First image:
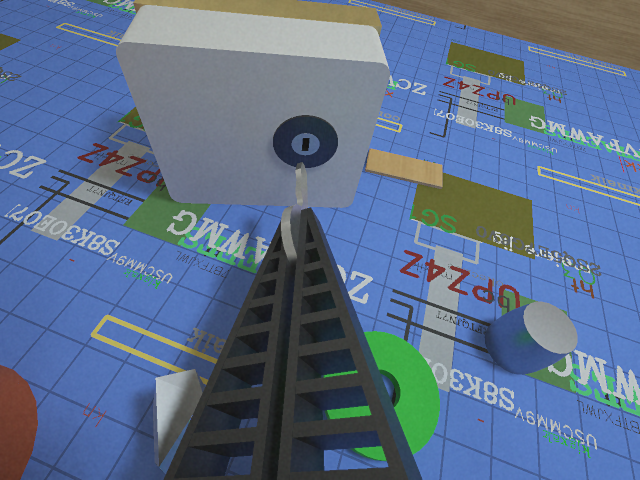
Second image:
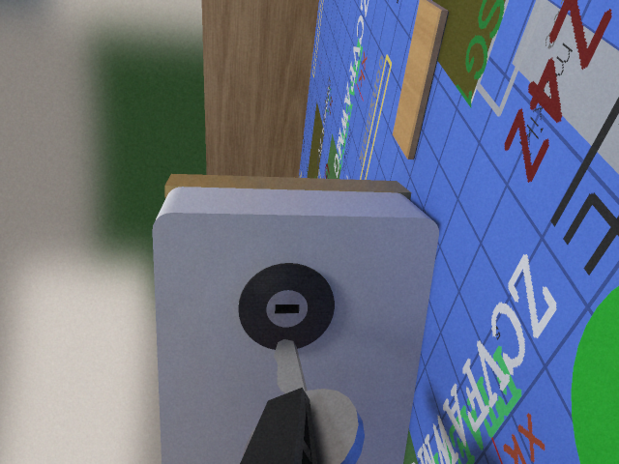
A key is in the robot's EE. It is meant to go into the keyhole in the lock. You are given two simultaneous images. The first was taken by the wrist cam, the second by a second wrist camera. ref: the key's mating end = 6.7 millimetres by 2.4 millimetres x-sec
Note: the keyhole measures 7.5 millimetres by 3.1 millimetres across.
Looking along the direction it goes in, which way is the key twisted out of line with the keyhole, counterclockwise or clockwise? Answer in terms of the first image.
It's twisted 29° counterclockwise out of line.
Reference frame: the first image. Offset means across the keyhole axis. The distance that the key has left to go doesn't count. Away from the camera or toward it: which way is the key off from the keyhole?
toward
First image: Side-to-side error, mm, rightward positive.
-2 mm
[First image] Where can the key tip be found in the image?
(300,164)
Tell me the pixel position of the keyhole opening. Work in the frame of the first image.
(305,144)
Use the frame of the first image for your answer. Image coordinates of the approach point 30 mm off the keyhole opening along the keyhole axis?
(307,194)
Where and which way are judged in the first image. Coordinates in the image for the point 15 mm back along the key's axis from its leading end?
(301,191)
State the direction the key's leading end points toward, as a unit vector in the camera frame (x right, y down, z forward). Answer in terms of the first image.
[-0.04, -0.83, 0.56]
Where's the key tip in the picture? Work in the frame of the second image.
(282,343)
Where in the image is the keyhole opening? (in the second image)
(287,308)
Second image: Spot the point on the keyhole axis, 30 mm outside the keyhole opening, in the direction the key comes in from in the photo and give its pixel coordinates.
(298,365)
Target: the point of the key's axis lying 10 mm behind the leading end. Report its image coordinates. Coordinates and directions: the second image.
(286,364)
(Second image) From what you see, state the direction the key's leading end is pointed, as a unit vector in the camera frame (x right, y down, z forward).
[-0.15, -0.33, 0.93]
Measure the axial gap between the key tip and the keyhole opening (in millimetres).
16
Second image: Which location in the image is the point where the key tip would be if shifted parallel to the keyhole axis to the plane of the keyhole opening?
(278,316)
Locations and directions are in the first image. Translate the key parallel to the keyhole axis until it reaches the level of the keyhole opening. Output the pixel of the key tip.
(300,139)
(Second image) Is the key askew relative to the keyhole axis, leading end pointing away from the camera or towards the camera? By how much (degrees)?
0 degrees
